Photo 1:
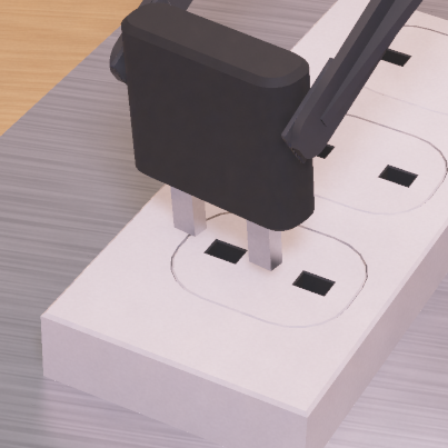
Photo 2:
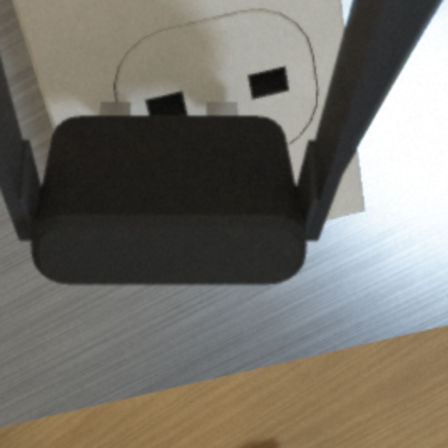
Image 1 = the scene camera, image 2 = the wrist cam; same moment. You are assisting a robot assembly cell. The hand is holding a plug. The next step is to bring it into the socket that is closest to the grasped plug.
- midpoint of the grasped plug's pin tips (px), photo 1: (227, 246)
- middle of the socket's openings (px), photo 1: (269, 267)
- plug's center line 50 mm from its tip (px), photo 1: (214, 52)
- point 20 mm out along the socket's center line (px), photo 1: (273, 196)
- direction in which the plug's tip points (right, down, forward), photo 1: [0.01, 0.78, 0.62]
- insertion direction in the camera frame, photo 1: [-0.08, 0.75, 0.66]
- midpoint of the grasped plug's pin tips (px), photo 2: (168, 109)
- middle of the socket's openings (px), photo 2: (217, 95)
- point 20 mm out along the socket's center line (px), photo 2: (231, 139)
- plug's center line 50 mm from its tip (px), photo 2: (168, 244)
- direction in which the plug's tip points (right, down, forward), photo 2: [0.00, -0.58, 0.82]
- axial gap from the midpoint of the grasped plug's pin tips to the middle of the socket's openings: 1.5 mm
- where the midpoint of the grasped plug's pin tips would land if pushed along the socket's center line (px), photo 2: (168, 106)
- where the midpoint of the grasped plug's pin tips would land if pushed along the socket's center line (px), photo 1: (227, 251)

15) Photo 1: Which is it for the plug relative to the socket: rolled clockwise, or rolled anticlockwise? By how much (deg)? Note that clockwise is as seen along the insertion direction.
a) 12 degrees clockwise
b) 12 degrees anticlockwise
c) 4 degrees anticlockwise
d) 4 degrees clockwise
a

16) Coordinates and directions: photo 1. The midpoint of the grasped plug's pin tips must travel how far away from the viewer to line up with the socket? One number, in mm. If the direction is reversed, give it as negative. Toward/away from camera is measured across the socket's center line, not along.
-4.8

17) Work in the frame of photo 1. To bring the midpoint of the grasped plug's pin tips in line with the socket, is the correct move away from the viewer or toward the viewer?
toward

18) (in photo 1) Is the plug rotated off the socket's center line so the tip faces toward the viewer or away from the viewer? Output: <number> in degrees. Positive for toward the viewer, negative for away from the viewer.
+3

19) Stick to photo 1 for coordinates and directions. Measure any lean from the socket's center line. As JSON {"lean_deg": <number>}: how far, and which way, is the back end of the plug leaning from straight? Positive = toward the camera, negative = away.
{"lean_deg": -3}

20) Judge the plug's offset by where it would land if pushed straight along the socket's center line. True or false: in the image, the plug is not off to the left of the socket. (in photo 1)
False

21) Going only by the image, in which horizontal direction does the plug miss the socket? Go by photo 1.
Leftward

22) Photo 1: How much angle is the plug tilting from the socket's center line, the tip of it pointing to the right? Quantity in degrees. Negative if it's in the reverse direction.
+5

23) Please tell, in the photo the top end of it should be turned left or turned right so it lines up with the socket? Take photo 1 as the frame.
right

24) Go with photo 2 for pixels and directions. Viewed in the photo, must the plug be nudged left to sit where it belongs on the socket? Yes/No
No
